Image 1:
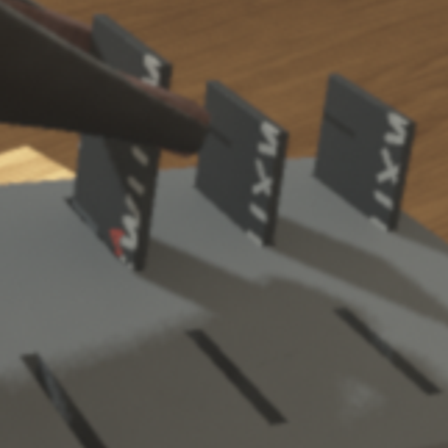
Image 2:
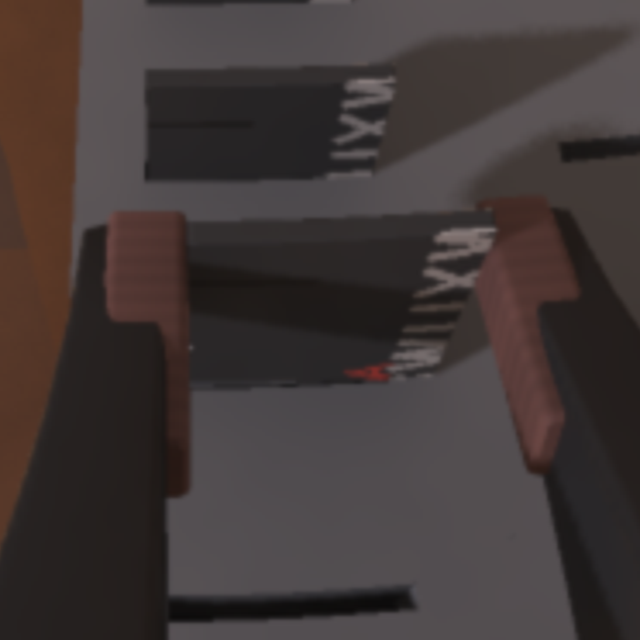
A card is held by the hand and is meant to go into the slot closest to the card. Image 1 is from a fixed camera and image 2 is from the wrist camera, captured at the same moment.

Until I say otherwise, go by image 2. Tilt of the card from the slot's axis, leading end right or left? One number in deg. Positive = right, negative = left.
0.7
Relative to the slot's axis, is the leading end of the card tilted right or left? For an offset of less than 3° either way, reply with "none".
none
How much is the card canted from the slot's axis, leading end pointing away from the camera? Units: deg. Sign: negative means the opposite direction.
-2.0
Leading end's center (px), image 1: (106, 237)
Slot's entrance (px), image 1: (98, 228)
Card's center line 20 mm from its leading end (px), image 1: (121, 115)
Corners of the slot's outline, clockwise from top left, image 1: (61, 197), (76, 196), (138, 261), (122, 263)
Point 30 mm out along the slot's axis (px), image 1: (114, 44)
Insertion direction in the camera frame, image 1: [-0.12, 0.89, 0.43]
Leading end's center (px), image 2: (308, 374)
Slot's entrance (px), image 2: (270, 375)
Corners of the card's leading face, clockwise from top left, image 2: (184, 368), (429, 357), (431, 376), (185, 387)
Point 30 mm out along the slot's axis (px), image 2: (296, 252)
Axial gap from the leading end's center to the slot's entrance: 0 mm
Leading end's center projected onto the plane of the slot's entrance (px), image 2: (308, 375)
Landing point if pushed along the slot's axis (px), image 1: (106, 238)
